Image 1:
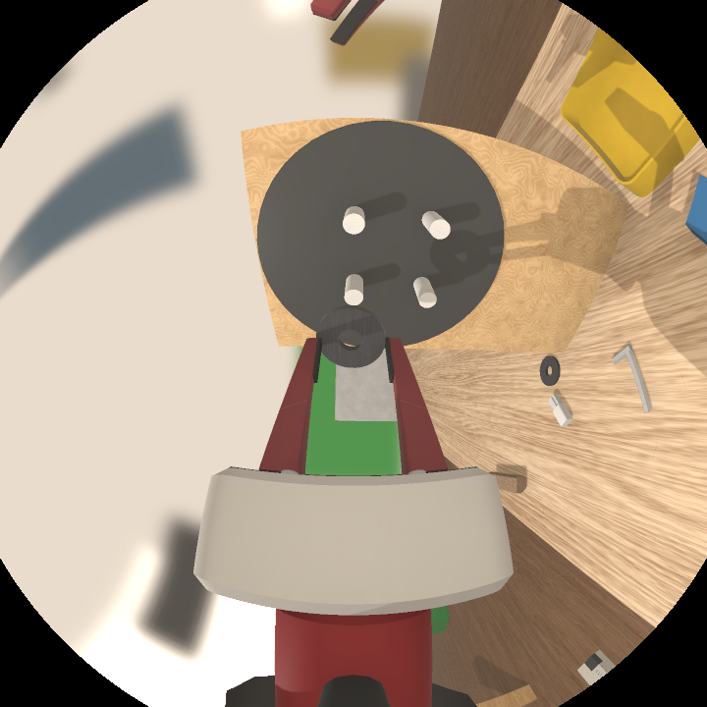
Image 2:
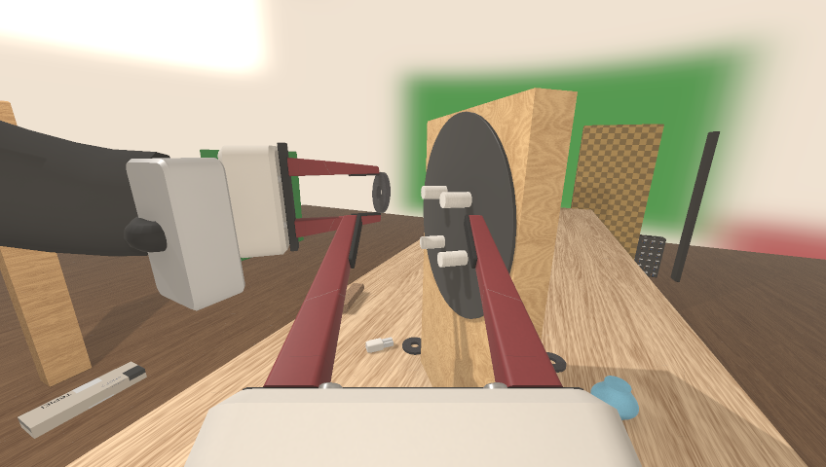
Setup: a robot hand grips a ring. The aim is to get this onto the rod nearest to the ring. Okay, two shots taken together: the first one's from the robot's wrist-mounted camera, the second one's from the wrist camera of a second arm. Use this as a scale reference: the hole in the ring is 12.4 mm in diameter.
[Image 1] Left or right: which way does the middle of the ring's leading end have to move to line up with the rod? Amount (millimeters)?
Right, 0.2 mm

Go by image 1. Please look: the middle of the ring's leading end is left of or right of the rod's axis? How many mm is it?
Left, 0.2 mm

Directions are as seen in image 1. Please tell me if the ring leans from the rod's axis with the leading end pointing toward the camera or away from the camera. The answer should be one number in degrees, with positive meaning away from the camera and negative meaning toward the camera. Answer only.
9

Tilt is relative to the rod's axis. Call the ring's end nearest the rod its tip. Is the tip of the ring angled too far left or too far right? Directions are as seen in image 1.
Too far right
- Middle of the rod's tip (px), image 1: (353,297)
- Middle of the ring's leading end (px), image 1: (351,336)
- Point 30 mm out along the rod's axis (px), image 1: (352,327)
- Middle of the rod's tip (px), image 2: (423,192)
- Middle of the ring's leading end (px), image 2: (383,192)
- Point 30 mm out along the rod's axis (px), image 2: (390,193)
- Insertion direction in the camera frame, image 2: [0.96, -0.06, 0.27]
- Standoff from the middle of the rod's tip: 36.0 mm
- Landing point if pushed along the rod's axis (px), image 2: (422,192)
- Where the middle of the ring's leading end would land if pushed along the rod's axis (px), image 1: (353,299)

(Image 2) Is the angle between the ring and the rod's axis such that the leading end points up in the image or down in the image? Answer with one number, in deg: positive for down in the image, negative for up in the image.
3
